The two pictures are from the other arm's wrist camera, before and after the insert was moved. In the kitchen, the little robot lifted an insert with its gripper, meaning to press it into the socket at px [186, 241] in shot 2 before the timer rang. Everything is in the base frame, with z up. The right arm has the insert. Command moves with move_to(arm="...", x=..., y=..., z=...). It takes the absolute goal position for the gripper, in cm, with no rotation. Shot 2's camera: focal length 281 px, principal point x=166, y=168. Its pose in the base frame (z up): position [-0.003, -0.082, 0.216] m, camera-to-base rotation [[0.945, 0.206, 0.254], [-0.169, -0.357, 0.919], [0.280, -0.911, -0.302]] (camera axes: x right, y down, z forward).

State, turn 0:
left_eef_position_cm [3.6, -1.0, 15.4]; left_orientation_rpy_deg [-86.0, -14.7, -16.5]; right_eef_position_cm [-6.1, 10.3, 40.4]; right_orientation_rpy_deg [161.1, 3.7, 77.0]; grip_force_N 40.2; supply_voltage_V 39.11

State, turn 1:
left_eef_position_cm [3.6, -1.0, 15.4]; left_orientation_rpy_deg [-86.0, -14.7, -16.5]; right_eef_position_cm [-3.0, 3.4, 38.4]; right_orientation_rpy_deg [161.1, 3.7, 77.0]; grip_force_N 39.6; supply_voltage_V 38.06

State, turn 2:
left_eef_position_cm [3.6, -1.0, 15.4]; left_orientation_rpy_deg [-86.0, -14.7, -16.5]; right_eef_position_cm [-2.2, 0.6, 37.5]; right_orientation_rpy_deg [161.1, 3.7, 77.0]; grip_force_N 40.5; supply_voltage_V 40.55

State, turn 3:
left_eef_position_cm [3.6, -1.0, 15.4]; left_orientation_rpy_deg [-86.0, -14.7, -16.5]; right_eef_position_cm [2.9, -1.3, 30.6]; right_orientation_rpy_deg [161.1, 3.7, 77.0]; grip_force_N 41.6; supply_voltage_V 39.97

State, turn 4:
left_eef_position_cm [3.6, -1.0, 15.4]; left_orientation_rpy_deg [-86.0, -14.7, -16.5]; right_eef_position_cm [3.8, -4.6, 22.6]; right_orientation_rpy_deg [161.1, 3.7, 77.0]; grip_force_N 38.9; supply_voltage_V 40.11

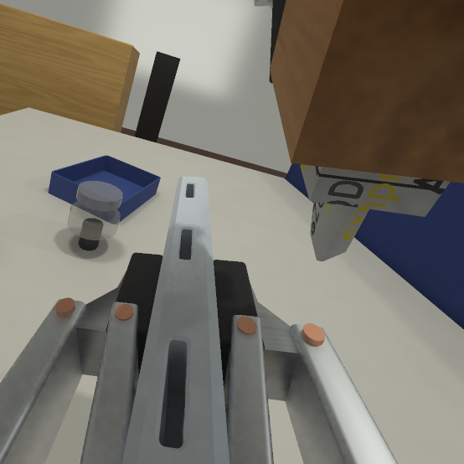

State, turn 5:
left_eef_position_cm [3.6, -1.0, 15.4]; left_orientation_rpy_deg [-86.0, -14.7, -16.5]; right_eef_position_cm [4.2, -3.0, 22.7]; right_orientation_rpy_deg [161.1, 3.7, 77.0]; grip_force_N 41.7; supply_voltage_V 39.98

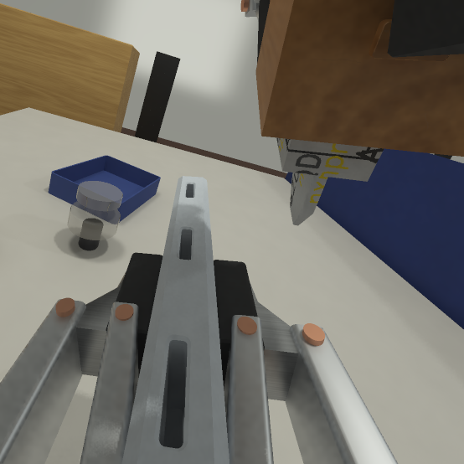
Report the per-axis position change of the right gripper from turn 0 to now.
[10.3, -13.3, -17.7]
